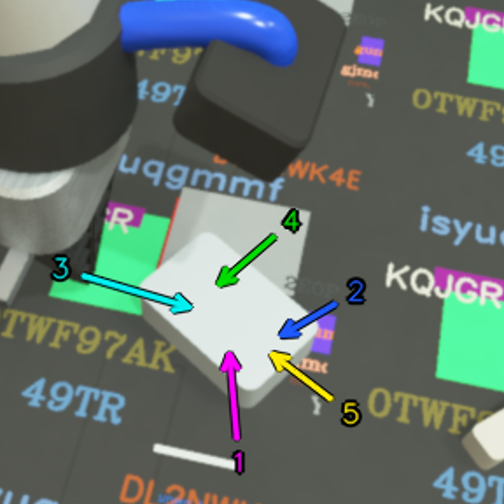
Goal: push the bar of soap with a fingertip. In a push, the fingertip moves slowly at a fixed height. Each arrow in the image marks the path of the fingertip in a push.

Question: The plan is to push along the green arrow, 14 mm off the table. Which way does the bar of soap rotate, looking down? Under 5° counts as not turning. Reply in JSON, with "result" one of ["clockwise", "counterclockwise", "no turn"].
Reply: {"result": "counterclockwise"}
